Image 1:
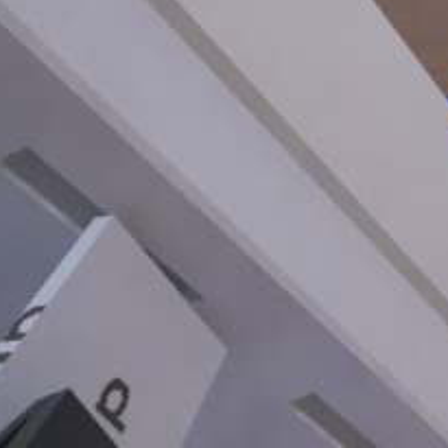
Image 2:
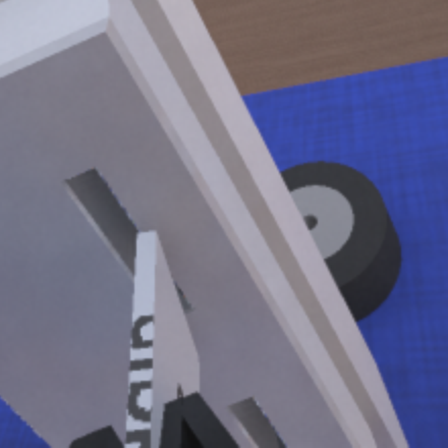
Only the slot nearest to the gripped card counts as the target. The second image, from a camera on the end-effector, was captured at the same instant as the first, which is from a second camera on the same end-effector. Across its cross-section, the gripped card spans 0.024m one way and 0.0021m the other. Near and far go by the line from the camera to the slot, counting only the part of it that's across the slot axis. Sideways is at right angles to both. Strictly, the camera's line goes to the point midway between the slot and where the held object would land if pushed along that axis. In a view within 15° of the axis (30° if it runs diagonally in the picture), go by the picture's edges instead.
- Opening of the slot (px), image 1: (106, 236)
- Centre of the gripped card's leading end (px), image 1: (166, 287)
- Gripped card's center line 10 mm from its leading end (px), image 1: (109, 383)
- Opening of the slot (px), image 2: (132, 251)
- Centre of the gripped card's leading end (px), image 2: (170, 298)
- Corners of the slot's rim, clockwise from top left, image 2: (65, 183), (95, 170), (191, 310), (164, 320)
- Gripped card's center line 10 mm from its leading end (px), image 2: (169, 387)
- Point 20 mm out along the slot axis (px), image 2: (147, 443)
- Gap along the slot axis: 0.6 mm
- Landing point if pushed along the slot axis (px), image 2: (169, 293)
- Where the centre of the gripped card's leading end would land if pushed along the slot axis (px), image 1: (169, 282)

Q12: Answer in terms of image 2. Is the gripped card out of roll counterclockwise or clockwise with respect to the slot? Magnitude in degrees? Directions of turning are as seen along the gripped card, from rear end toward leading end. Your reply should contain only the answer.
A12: Clockwise, 12°

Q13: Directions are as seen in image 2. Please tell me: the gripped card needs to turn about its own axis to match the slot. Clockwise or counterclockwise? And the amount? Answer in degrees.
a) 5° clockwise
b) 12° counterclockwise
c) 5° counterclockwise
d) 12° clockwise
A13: b

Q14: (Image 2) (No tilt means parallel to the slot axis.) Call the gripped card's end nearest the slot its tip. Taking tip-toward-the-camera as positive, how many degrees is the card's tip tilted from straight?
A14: 3 degrees

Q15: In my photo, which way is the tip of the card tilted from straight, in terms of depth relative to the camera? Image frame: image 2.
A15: Toward the camera

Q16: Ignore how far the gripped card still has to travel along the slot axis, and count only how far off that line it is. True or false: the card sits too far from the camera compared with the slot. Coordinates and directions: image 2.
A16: True

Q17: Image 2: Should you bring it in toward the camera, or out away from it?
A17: In toward the camera

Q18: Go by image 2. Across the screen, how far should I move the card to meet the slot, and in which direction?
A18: 3.7 mm to the left

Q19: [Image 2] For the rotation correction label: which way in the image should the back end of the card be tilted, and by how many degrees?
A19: Right, 7°

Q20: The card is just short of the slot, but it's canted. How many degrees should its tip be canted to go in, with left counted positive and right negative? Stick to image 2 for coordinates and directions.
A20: +7°
